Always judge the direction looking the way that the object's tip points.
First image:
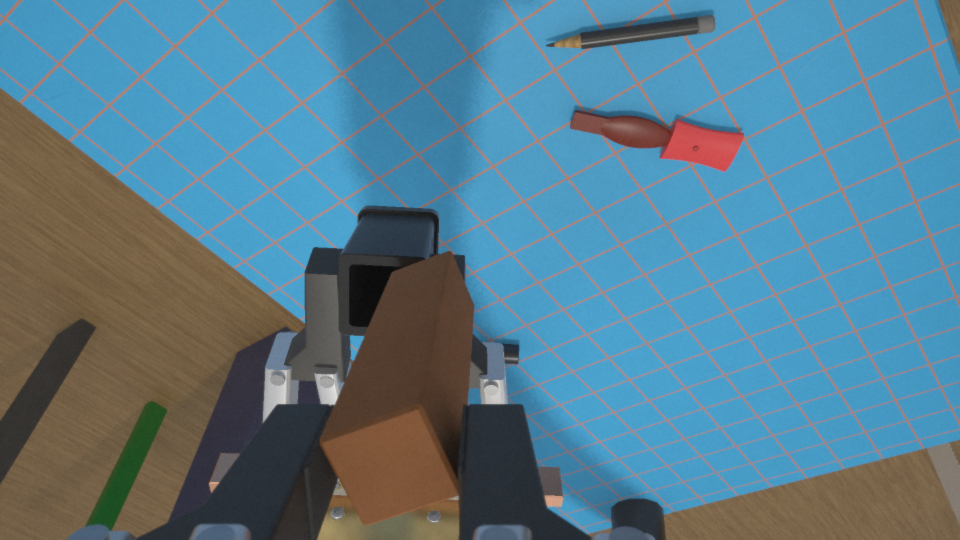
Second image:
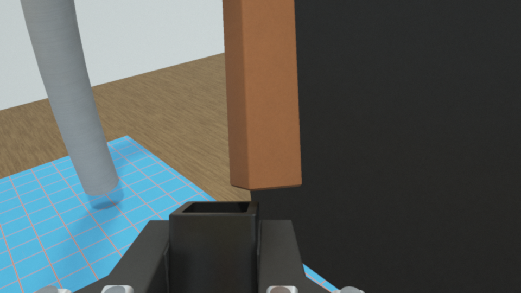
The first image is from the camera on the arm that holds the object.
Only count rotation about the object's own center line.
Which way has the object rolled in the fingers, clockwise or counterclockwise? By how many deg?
21° counterclockwise
